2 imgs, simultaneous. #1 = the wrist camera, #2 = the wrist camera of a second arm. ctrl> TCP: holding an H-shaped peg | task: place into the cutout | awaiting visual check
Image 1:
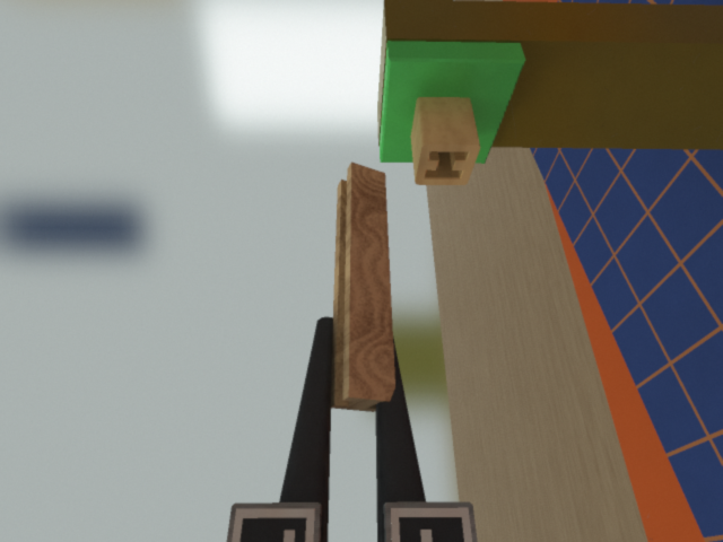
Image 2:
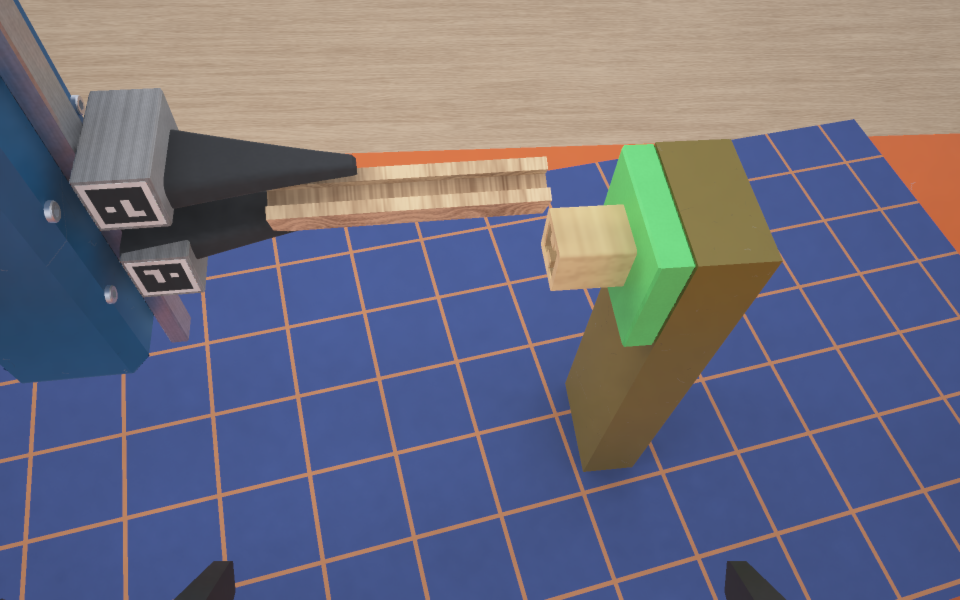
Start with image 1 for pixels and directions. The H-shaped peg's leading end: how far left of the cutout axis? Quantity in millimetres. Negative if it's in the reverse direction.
29.3
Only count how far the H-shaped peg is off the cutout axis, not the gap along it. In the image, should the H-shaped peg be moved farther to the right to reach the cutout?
Yes
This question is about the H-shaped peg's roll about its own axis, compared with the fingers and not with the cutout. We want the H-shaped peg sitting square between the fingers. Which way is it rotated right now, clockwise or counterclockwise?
Right now it's rotated clockwise, by 23°.
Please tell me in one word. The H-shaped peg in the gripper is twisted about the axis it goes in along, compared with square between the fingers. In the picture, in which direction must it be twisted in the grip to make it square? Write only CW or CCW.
CCW
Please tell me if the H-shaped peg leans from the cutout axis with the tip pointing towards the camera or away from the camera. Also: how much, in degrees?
1° away
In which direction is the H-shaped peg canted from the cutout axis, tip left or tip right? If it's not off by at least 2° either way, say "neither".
neither
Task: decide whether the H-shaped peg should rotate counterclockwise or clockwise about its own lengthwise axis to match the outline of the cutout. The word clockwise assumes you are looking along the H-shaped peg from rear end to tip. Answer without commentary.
counterclockwise
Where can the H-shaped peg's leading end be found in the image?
(361, 179)
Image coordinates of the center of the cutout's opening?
(446, 166)
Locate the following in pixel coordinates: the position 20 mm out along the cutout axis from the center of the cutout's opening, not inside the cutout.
(452, 212)
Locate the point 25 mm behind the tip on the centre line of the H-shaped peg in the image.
(361, 239)
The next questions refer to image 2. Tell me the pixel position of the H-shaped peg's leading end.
(544, 185)
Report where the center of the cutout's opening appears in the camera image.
(549, 250)
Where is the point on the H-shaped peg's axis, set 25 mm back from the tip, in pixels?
(455, 191)
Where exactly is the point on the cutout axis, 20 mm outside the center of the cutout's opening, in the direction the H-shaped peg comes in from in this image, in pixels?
(487, 253)
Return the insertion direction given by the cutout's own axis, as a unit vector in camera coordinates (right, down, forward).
[0.99, -0.07, 0.11]
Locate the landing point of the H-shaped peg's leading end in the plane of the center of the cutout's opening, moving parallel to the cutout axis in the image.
(564, 184)
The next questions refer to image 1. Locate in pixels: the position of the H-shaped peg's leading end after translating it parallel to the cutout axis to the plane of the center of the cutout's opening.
(360, 167)
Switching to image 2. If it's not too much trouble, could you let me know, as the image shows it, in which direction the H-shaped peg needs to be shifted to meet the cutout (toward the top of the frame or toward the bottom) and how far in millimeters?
Toward the bottom of the frame, 19.0 mm
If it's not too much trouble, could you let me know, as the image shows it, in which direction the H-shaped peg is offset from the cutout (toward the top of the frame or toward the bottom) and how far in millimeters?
Toward the top of the frame, 19.0 mm
